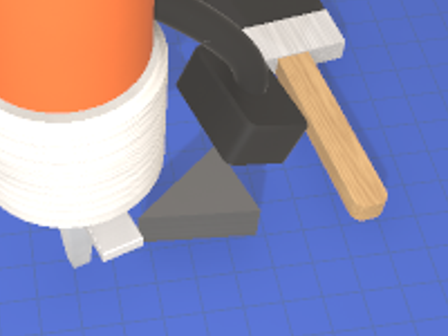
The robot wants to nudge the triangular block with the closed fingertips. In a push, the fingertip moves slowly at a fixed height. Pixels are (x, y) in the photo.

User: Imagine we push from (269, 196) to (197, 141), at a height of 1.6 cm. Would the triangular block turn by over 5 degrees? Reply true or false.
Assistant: true
